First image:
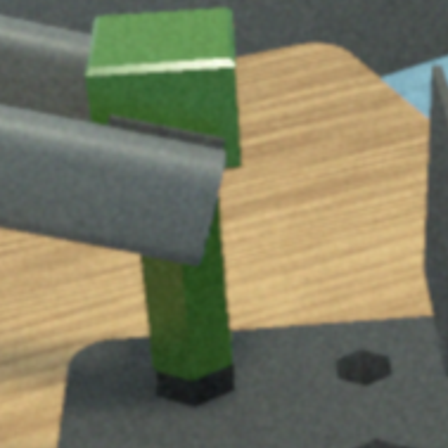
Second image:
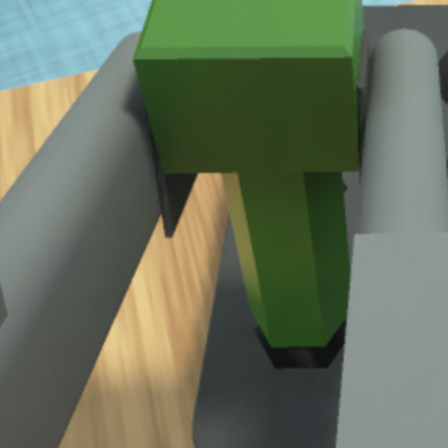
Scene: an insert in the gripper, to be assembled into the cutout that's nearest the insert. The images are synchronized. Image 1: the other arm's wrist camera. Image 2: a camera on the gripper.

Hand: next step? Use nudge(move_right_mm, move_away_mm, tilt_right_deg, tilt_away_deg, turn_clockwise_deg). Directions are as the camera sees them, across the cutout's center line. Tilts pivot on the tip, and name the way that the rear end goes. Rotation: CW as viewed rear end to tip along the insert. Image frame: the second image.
nudge(0.0, 0.0, 0, 0, 0)
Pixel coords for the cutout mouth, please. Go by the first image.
(195, 379)
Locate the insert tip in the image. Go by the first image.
(192, 353)
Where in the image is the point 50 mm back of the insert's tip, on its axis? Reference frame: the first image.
(171, 142)
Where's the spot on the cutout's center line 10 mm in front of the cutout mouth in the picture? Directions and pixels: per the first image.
(191, 341)
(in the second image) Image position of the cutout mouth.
(304, 329)
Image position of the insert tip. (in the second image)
(301, 307)
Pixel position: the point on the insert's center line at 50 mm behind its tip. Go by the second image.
(272, 109)
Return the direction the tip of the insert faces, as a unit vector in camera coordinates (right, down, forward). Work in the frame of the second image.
[-0.01, 0.73, 0.69]
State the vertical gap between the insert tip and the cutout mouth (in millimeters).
7.0 mm
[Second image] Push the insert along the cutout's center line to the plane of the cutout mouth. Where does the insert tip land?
(304, 329)
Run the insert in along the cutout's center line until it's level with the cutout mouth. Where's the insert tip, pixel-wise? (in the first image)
(195, 380)
